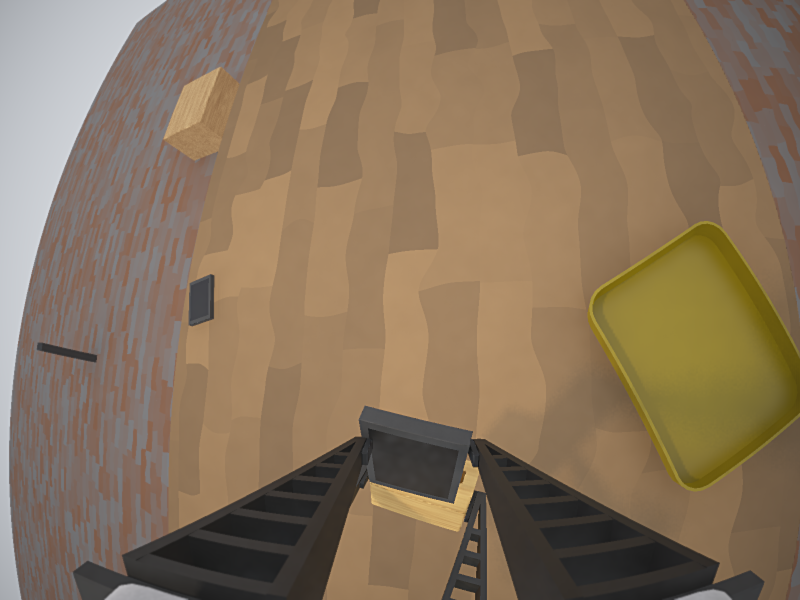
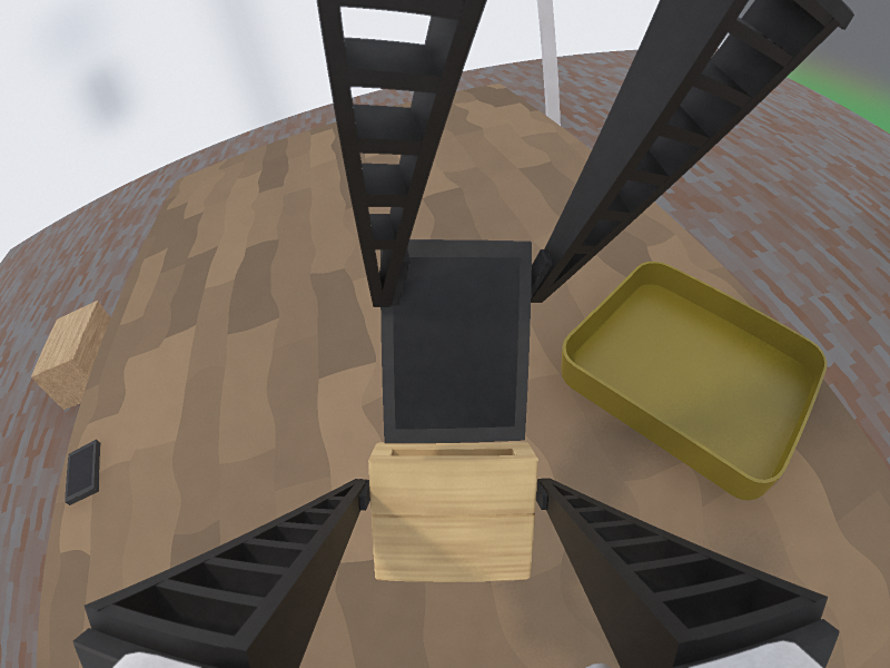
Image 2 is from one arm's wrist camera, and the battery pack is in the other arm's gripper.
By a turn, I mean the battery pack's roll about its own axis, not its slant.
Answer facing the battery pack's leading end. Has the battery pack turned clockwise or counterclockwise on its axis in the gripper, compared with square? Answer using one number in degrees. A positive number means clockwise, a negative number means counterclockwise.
-14.7

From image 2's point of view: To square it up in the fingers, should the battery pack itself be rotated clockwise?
no

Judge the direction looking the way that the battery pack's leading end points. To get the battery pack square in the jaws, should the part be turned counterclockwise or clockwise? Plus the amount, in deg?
counterclockwise, 14.7°
